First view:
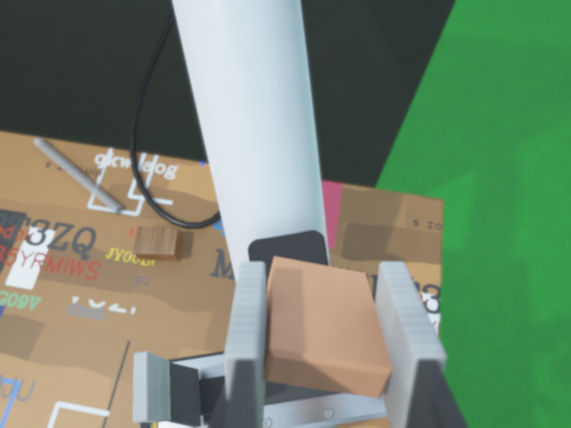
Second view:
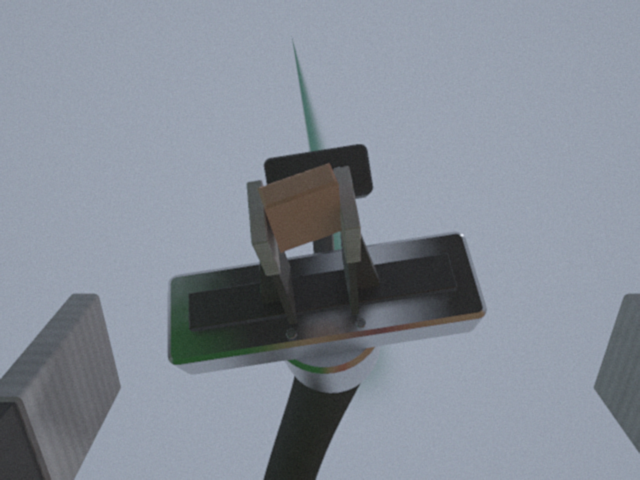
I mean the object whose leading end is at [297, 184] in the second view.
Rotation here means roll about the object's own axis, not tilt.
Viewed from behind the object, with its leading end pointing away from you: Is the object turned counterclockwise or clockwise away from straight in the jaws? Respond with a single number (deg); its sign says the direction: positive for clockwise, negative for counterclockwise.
+12
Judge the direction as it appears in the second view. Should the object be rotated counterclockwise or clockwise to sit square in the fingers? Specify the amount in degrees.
clockwise, 12 degrees
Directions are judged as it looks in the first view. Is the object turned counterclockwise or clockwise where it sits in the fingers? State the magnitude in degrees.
clockwise, 12 degrees
